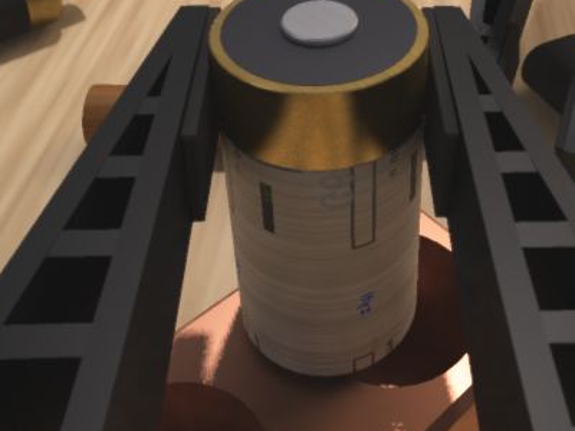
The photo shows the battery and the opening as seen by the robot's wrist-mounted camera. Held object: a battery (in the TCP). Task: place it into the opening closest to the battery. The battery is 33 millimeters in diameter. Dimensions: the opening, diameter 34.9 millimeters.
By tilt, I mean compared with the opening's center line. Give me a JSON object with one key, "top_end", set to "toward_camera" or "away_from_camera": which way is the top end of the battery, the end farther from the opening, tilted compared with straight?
{"top_end": "away_from_camera"}

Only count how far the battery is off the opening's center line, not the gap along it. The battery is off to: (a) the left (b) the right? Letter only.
a

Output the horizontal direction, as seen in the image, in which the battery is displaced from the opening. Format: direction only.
left

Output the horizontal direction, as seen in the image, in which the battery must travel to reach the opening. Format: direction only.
right

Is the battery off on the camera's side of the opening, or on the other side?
the camera's side

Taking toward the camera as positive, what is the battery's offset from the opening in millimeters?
0.8 mm
